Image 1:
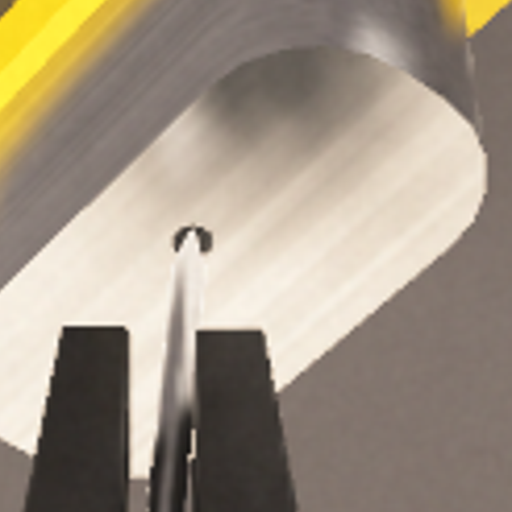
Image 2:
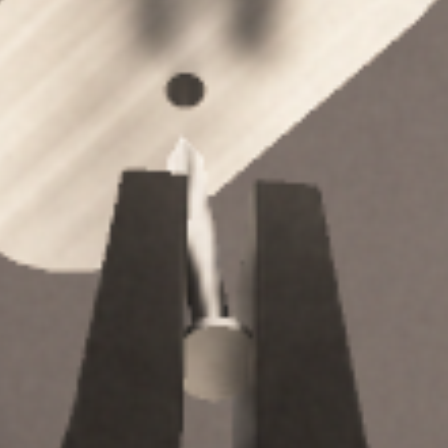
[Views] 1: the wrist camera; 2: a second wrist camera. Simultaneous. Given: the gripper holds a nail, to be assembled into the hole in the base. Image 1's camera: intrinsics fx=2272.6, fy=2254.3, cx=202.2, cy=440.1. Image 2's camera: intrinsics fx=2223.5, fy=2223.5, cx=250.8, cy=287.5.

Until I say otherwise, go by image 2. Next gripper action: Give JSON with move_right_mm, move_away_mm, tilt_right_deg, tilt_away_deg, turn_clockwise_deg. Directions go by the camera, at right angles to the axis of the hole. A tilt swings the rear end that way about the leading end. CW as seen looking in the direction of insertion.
{"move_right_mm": 0.2, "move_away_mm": -2.7, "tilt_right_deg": -4, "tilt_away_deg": 6, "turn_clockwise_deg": 0}
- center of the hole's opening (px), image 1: (192, 241)
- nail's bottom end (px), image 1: (192, 231)
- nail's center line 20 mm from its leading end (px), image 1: (170, 465)
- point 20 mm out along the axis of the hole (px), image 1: (191, 448)
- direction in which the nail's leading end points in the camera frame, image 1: [0.07, -0.79, 0.62]
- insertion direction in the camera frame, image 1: [0.00, -0.71, 0.70]
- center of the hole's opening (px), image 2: (185, 90)
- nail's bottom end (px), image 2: (182, 139)
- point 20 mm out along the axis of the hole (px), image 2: (183, 257)
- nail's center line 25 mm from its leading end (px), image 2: (210, 324)
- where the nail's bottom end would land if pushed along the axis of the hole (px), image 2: (182, 123)
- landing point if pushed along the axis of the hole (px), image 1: (192, 211)
